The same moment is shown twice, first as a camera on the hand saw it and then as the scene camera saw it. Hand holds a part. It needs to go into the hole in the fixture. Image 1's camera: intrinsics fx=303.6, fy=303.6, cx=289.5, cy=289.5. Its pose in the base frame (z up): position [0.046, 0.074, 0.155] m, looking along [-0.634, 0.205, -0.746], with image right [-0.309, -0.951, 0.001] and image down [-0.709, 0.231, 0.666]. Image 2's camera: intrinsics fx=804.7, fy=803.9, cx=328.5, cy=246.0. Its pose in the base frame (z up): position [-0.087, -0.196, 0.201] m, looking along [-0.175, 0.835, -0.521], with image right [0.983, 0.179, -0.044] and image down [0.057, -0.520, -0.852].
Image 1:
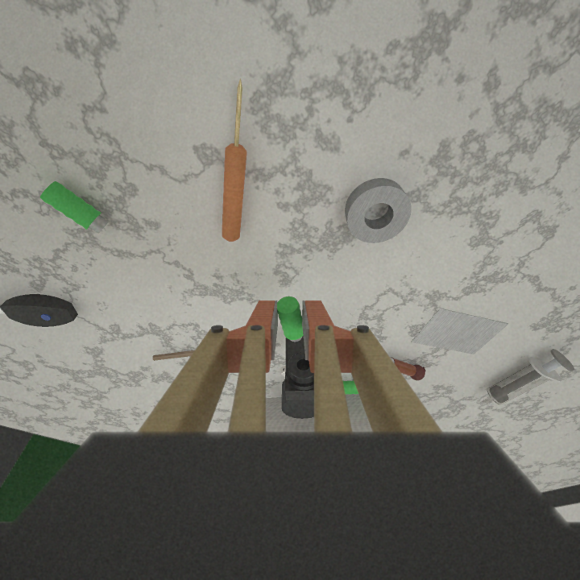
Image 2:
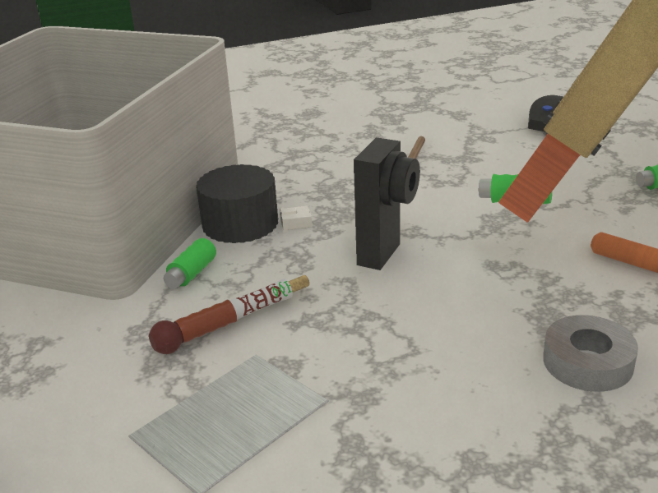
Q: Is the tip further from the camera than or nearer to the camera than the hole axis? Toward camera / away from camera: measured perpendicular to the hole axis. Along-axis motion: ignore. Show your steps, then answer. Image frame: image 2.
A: Image 2: tip at [480, 188], hole at [412, 181]
Image 1: tip at [295, 336], hole at [303, 364]
Let g be the gap along the axis, d the offset away from image 2's camera, and s the offset downward in image 2
s ≈ -2.0 mm
In image 2 it looks 28.6 mm out along the axis: 0.95 g + 0.31 d = 28.6
In image 1 it looks -4.0 mm across the axis (right is positive): -0.88 d + 0.47 s = -4.0
Solving: g = 29.0 mm, d = 3.5 mm
Final answer: further
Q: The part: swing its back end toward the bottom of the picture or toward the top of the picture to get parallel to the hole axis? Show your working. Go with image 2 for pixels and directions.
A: Tip at [480, 188]
10 mm back along its center line: [504, 188]
If it were straight, that would be at [503, 192]
The difference has a component of 3.5 px toward the top of the picture
At about 2.4 px/mm, that's 3.5 / 2.4 = 1.5 mm
Its back end leans asin(1.5 / 10) = 9° that way, so its tip points toward the bottom of the picture
Final answer: down
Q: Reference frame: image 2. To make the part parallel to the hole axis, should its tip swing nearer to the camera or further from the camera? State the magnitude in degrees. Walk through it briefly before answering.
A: Tip at [480, 188]
10 mm back along its center line: [504, 188]
If it were straight, that would be at [503, 192]
The difference has a component of 0.2 px further from the camera
At about 0.49 px/mm, that's 0.2 / 0.49 = 0.4 mm
Its back end leans asin(0.4 / 10) = 2° that way, so its tip points nearer to the camera
Final answer: further, 2°
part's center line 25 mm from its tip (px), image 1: [288, 309]
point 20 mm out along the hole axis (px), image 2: [456, 189]
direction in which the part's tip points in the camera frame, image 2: [-0.93, -0.04, 0.36]
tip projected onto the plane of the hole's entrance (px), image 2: [415, 177]
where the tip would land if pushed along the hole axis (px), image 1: [297, 364]
